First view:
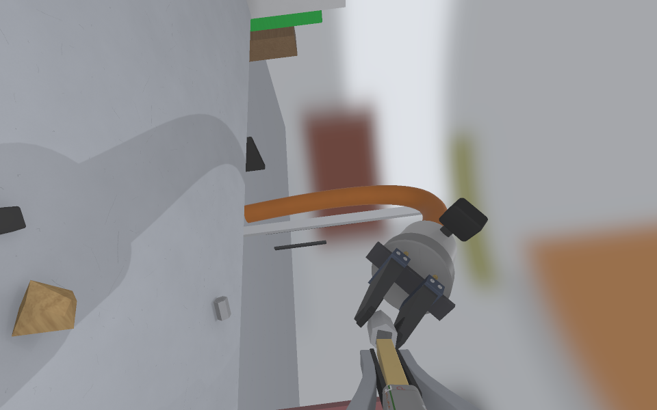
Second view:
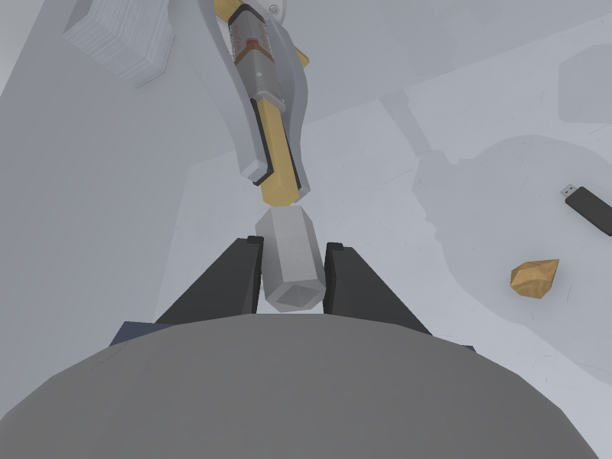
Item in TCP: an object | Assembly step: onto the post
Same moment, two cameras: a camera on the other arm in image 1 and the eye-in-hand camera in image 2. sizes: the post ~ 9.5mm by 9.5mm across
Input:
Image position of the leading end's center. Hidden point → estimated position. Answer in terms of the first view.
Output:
(383, 338)

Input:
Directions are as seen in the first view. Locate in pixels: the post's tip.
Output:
(384, 346)

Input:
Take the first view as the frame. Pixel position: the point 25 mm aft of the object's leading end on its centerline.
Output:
(379, 324)

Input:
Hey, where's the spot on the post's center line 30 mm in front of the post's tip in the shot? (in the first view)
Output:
(378, 327)

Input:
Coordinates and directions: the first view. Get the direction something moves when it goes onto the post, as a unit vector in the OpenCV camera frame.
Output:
[-0.07, -0.06, -1.00]

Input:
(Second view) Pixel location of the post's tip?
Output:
(281, 198)

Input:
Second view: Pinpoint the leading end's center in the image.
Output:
(283, 222)

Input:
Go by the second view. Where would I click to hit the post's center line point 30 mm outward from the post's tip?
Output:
(295, 268)

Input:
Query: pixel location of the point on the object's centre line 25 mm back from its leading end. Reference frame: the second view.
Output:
(296, 286)

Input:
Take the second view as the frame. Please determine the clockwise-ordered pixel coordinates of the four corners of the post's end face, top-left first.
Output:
(262, 200), (281, 185), (300, 196), (281, 211)

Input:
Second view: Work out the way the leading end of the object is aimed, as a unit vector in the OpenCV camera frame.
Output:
[-0.18, -0.76, 0.63]

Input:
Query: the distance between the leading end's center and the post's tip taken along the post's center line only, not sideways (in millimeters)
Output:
12 mm

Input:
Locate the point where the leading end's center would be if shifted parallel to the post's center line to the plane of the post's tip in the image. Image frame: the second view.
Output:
(278, 197)

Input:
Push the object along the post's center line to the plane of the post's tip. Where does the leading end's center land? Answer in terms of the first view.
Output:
(386, 346)

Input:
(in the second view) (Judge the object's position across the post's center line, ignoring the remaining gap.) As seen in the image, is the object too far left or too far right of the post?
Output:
Too far left

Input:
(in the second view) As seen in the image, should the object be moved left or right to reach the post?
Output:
Right

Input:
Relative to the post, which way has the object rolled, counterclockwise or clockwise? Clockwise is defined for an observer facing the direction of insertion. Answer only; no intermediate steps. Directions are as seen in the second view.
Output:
Counterclockwise

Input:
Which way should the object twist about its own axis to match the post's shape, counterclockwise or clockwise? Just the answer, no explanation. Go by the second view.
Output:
Clockwise

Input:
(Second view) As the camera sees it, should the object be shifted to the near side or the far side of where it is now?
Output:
the far side

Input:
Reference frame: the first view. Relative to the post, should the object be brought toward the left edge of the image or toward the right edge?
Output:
It should be brought toward the left edge.

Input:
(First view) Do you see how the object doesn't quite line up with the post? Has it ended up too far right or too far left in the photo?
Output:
It's ended up too far right.
